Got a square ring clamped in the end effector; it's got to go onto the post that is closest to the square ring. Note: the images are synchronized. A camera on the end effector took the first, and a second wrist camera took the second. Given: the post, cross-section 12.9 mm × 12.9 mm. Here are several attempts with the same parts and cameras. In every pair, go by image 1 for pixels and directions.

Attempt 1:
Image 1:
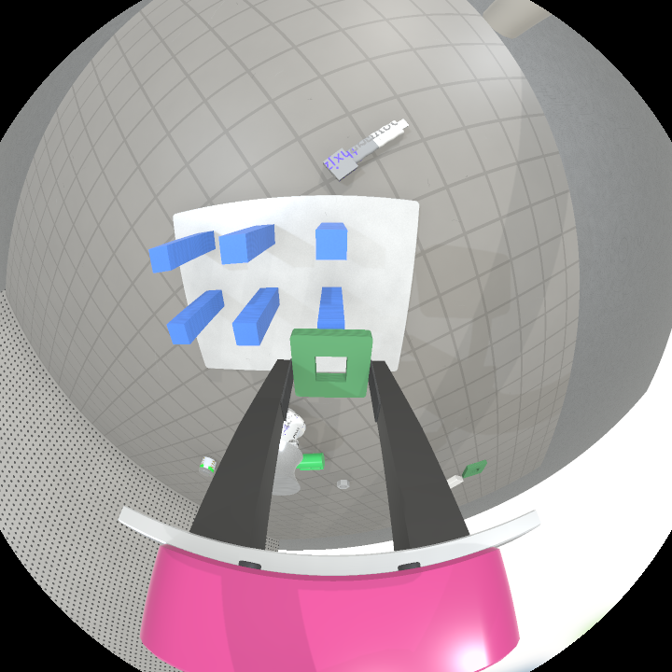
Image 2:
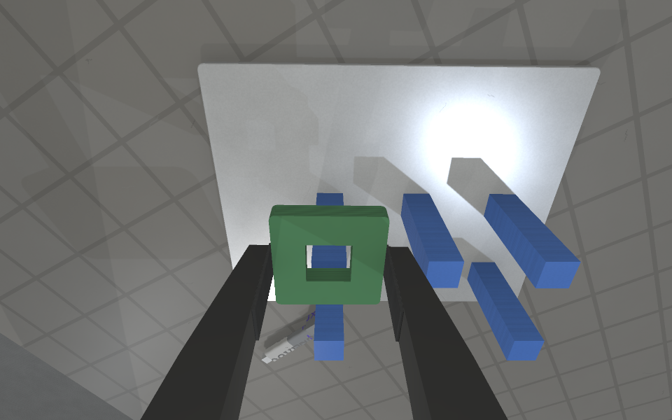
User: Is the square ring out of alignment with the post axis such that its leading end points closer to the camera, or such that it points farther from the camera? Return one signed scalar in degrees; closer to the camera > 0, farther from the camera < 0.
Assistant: -1
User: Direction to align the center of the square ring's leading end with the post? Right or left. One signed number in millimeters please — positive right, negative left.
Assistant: -0.3

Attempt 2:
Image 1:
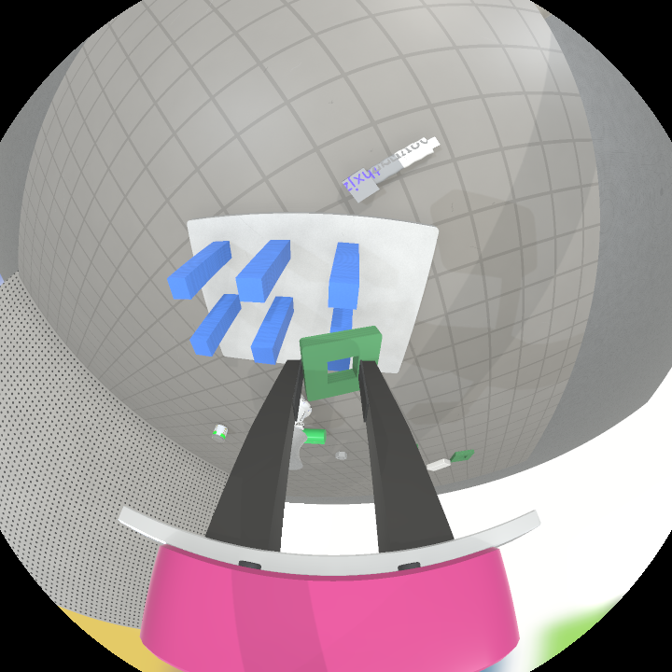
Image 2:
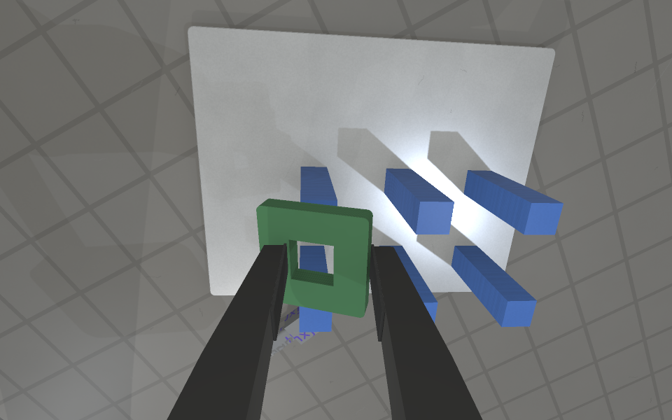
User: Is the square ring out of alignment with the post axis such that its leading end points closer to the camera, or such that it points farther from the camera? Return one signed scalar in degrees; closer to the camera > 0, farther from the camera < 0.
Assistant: -5
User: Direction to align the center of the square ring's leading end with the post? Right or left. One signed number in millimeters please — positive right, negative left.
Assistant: -0.2

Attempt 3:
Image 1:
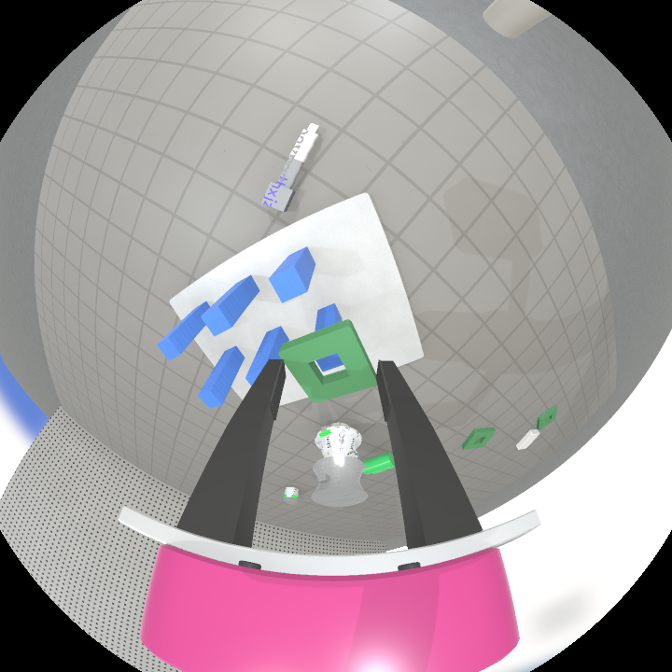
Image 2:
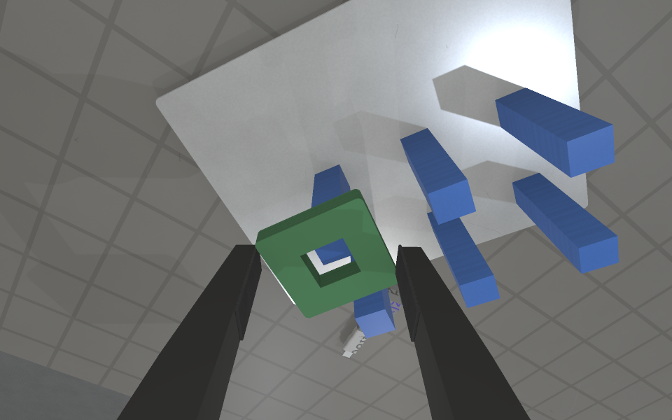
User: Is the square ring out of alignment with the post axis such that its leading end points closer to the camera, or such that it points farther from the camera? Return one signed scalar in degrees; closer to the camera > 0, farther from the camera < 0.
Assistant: 2
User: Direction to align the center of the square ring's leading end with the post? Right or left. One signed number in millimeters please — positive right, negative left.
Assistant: -0.8
